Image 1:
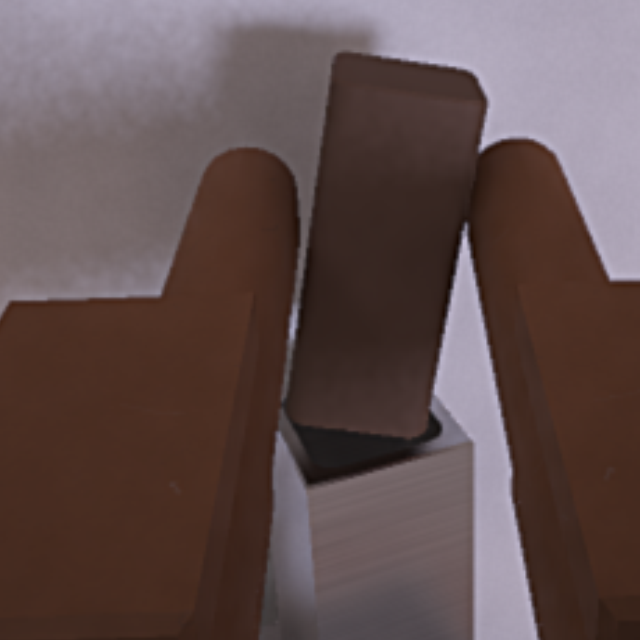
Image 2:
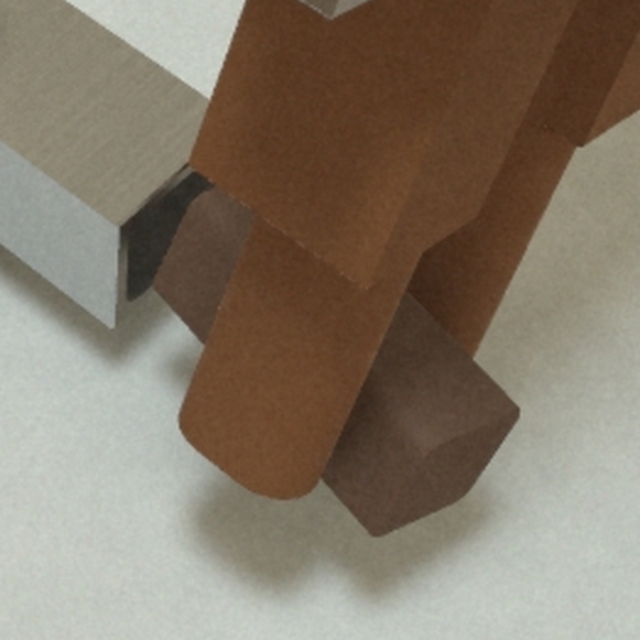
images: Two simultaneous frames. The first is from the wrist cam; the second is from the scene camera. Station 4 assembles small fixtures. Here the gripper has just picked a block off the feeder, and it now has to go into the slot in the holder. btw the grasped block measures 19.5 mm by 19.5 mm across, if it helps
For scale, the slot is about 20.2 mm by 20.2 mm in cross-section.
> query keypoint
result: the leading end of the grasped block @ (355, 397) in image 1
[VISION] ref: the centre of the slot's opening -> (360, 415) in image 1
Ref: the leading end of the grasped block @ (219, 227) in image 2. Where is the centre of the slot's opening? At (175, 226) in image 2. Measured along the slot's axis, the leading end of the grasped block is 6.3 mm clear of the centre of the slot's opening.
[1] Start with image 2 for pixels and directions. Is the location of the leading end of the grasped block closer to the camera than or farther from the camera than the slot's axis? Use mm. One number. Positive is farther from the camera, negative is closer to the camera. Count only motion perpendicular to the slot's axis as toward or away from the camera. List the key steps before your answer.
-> Image 2: tip at (219, 227), slot at (175, 226)
Image 1: tip at (355, 397), slot at (360, 415)
Let g be the gap along the axis, d the offset away from image 2's camera, and s the offset downward in image 2
s ≈ -3.6 mm
In image 2 it looks 5.0 mm out along the axis: 0.93 g + 0.36 d = 5.0
In image 1 it looks -0.5 mm across the axis (right is positive): -0.76 d + 0.65 s = -0.5
Solving: g = 6.3 mm, d = -2.4 mm
=> -2.4
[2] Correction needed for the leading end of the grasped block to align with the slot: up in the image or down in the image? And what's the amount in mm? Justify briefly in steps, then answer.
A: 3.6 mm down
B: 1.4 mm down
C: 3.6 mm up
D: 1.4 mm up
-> Tip at (219, 227), slot at (175, 226)
Gap along the axis ≈ 6.3 mm
Pushed straight in, it lands at (185, 202)
Its miss has a component of 25.6 px up in the image
Scale that way ≈ 7.13 px/mm
Offset = 25.6 / 7.13 = 3.6 mm
=> A
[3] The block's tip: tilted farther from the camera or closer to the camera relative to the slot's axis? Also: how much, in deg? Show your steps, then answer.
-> If it were straight, the block would be seen about 70° from end-on
It's seen about 65° from end-on
Its back end leans 70 - 65 = 5° closer to the camera, so its tip points farther from the camera
=> 5° farther
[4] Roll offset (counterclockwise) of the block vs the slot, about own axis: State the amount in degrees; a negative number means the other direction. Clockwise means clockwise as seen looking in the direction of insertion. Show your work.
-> Across its tip, its midline runs from (196, 273) to (243, 179)
Matched to the slot, that would run from (215, 265) to (224, 187)
So it's rolled about 21° clockwise
=> -21
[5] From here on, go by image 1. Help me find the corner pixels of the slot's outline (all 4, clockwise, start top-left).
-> (275, 396), (396, 366), (451, 435), (317, 473)
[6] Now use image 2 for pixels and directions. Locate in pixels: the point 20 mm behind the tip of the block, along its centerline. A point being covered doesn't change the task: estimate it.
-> (312, 327)
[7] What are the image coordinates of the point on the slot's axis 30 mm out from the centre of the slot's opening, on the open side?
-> (344, 350)
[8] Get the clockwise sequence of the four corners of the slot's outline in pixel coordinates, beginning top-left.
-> (129, 227), (226, 141), (217, 226), (125, 309)
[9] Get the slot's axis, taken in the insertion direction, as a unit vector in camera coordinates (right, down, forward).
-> [-0.70, -0.54, 0.46]
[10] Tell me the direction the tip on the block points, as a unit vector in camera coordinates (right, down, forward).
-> [-0.54, -0.66, 0.52]
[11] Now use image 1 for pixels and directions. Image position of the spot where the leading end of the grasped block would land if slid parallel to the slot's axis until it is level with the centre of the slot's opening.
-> (357, 433)
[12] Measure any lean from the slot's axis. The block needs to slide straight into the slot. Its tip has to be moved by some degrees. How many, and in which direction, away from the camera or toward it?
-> 5 degrees, away from the camera.
